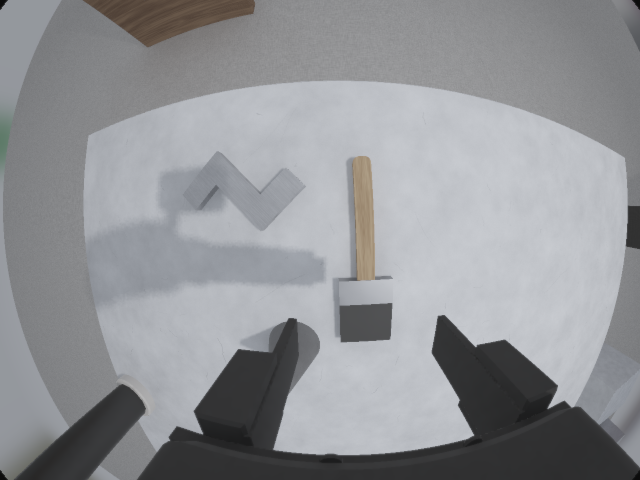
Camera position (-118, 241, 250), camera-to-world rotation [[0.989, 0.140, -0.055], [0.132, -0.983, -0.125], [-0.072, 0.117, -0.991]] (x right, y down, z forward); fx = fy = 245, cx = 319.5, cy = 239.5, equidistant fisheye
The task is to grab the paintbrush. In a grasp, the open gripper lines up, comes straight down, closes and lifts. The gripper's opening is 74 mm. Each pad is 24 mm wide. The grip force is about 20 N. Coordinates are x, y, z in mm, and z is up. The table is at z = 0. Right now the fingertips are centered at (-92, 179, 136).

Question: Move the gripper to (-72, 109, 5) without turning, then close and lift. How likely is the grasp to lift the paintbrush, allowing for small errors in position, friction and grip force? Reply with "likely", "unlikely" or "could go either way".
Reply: likely
